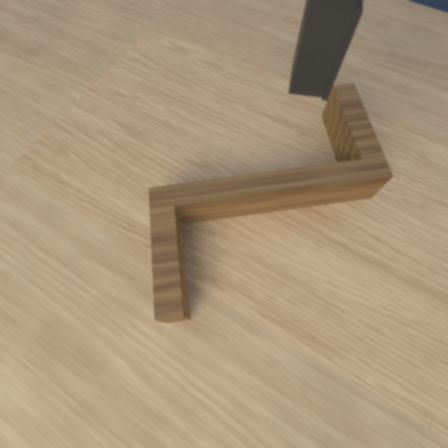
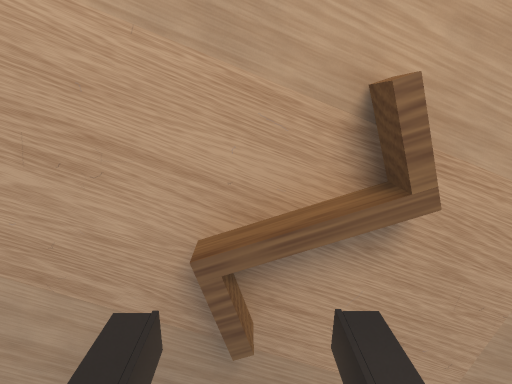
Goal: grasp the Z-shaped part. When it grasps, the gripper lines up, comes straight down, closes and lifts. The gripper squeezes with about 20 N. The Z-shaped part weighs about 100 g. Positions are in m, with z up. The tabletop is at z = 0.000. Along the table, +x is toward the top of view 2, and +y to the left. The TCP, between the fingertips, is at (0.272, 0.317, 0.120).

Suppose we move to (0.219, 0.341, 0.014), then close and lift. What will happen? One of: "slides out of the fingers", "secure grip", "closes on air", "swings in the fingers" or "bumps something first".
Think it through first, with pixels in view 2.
Open fingertips: (176, 284) and (258, 283)
Their height above the table: 0.014 m
Way in: clear.
The fingers overlap it by 0.020 m from their tips.
Width at the pads: 0.022 m
Once gripped, the pads press on it head-on.
Weight: about 100 g
Center of mass: (308, 226), 0.080 m horizontally from the middle of where it's gripped
The pads can hold that.
Answer: secure grip
